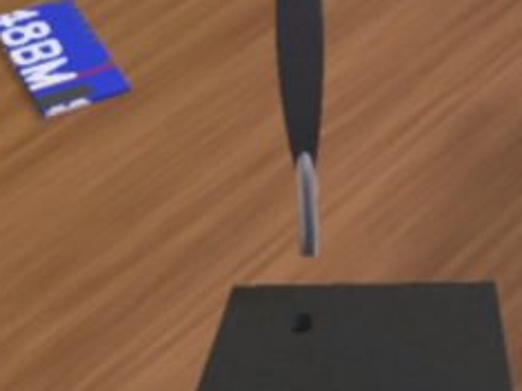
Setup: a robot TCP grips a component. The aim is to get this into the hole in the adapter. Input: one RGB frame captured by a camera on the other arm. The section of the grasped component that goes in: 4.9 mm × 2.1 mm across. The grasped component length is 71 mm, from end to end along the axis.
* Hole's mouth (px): (299, 322)
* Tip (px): (308, 249)
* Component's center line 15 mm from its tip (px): (303, 116)
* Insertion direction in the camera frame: [0.02, 0.97, 0.25]
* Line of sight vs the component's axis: 71°
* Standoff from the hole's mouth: 5.2 mm
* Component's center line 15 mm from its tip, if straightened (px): (303, 116)
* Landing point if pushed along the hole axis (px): (310, 294)
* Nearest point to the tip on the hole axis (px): (297, 276)
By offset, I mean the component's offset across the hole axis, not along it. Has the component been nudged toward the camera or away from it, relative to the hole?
Away from it
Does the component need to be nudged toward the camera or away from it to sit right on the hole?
Toward it
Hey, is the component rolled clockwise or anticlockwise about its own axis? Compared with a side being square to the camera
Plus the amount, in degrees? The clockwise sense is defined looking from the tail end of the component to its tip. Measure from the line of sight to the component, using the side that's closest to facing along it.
2° clockwise
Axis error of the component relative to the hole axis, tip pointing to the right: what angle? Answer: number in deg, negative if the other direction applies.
0
